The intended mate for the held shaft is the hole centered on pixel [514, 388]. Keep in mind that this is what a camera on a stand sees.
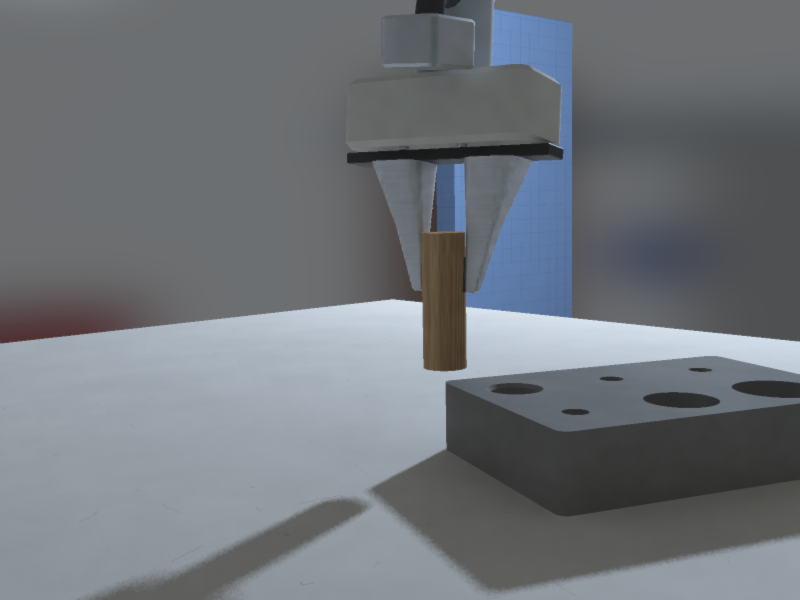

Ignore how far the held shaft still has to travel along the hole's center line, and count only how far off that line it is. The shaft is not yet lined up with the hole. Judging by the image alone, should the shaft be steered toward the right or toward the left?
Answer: Toward the right
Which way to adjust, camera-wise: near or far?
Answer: Near.
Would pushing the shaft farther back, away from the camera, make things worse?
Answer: Yes
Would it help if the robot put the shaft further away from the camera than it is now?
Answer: No
